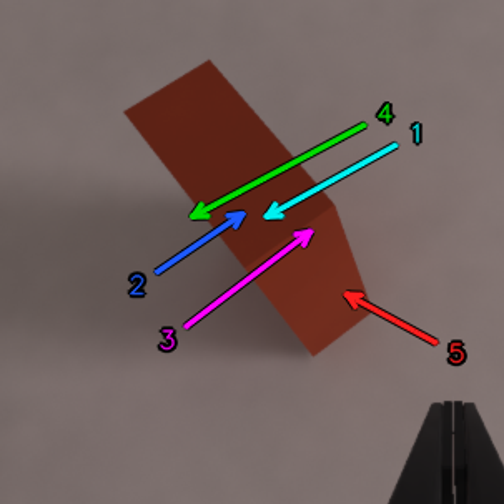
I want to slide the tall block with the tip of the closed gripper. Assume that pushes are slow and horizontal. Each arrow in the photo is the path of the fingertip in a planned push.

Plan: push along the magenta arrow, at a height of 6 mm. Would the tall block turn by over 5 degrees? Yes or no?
Yes
